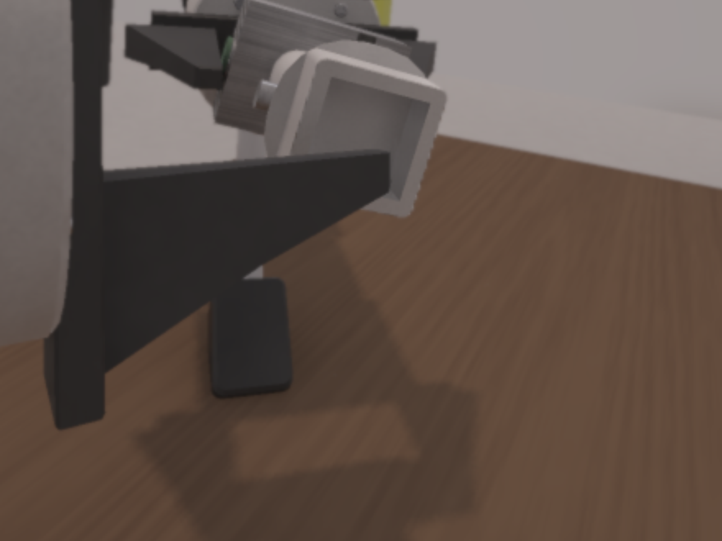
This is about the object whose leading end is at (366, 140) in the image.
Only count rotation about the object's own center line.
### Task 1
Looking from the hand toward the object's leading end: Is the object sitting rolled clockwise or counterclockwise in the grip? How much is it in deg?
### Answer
Counterclockwise, 12 degrees
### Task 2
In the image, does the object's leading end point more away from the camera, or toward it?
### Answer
Toward
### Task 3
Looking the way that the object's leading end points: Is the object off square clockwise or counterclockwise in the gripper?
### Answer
Counterclockwise
